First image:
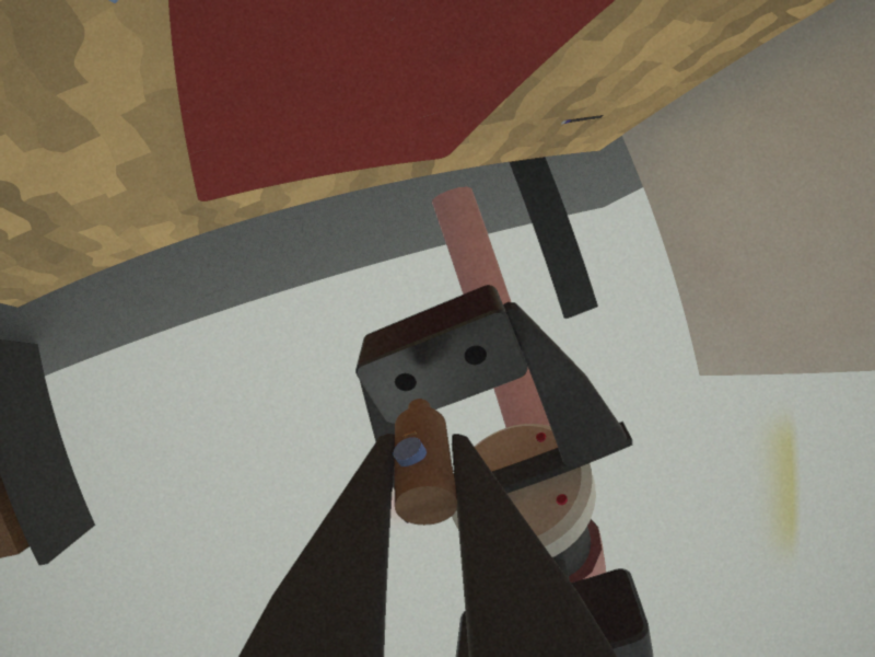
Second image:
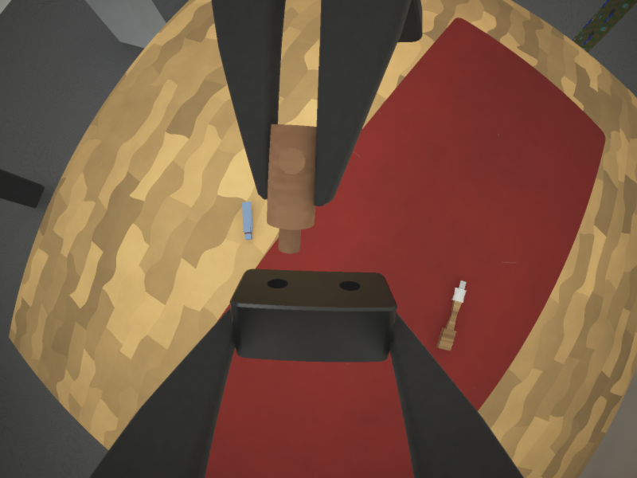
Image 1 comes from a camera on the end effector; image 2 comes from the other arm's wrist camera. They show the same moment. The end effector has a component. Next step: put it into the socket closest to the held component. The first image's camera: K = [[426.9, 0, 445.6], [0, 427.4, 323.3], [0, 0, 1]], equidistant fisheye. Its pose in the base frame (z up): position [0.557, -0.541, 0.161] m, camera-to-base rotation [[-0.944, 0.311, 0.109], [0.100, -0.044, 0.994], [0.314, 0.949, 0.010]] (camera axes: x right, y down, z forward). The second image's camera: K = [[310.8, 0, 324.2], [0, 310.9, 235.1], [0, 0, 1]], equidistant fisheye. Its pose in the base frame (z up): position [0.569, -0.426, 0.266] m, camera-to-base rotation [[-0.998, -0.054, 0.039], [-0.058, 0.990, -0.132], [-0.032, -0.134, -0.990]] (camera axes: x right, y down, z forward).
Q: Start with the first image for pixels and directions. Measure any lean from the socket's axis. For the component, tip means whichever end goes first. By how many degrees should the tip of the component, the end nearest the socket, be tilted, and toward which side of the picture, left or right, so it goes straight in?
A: 3° to the right

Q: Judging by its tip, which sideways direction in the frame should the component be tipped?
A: Right

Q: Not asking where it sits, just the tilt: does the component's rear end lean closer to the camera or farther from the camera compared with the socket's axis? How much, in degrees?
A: 0 degrees
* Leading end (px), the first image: (419, 407)
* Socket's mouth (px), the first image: (405, 382)
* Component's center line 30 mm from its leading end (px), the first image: (425, 494)
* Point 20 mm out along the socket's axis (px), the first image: (402, 428)
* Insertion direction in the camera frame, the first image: [-0.05, -0.45, 0.89]
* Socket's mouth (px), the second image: (277, 283)
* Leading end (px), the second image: (289, 249)
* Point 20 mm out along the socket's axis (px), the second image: (276, 217)
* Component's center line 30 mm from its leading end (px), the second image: (295, 139)
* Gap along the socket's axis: 12 mm
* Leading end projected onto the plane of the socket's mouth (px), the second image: (289, 286)
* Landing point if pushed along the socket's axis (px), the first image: (419, 382)
